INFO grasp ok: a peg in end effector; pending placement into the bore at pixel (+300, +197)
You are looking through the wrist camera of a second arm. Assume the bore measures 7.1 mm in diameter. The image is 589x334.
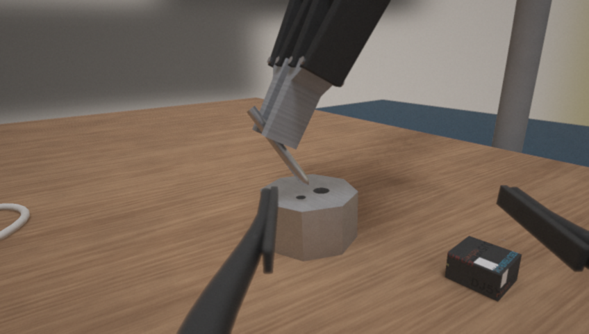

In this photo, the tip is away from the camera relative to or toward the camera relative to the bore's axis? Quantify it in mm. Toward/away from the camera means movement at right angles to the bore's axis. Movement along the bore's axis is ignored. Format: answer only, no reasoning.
toward, 8.8 mm
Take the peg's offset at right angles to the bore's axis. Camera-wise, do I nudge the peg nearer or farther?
farther
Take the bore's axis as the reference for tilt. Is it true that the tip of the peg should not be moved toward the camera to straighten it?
Yes
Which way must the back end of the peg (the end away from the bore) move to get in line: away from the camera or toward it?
Toward it
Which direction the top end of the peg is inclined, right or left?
It is inclined to the left.
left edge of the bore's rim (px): (295, 197)
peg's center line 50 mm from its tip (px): (261, 123)
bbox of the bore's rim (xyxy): [295, 195, 306, 199]
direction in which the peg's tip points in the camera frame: [0.59, 0.79, 0.19]
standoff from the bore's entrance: 12.4 mm
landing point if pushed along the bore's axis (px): (308, 202)
